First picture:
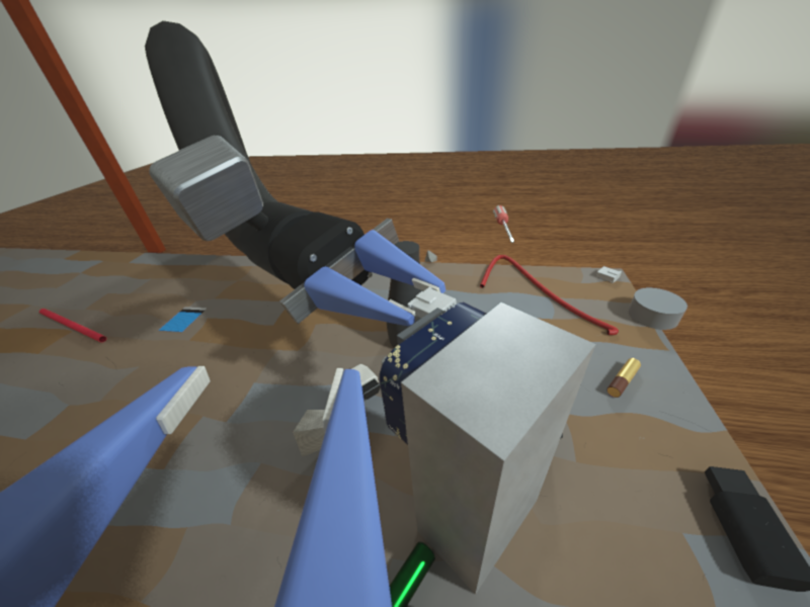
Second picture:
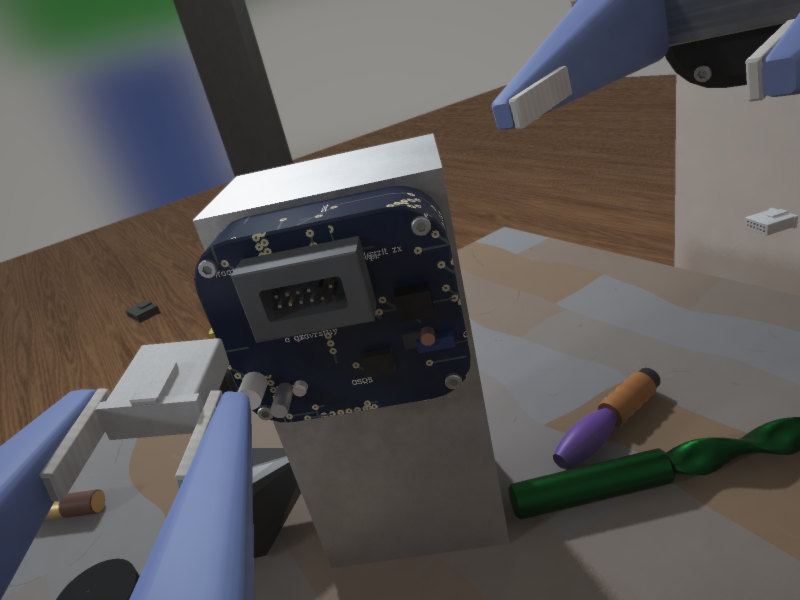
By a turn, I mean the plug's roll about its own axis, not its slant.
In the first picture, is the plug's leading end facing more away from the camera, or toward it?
Toward

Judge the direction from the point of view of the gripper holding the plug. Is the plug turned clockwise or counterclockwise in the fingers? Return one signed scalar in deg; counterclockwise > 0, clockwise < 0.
7

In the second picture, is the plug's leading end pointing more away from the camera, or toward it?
Away
